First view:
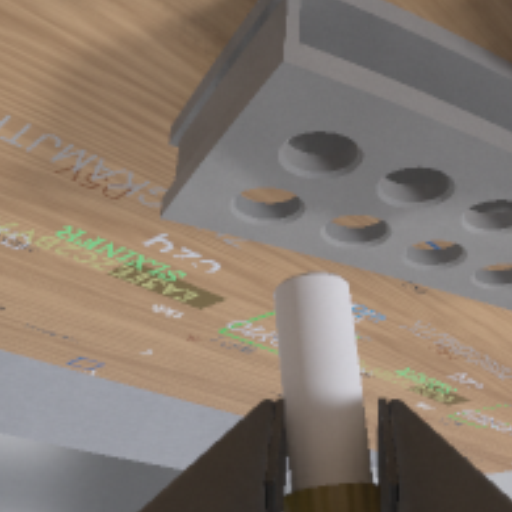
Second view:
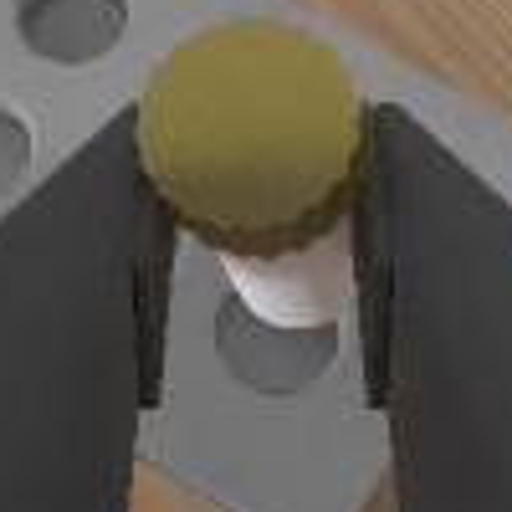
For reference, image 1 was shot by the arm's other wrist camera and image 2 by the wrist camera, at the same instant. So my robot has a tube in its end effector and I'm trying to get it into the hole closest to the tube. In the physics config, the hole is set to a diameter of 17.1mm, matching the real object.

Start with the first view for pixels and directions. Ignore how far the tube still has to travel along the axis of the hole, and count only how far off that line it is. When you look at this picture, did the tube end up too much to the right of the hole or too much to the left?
left
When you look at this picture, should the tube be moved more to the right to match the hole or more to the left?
right
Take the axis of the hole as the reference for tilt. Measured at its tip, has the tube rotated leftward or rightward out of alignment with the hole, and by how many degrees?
Leftward, 6°
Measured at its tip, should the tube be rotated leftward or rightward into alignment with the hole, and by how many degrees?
Rightward, 6°
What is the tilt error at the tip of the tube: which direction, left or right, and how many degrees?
Left, 6°
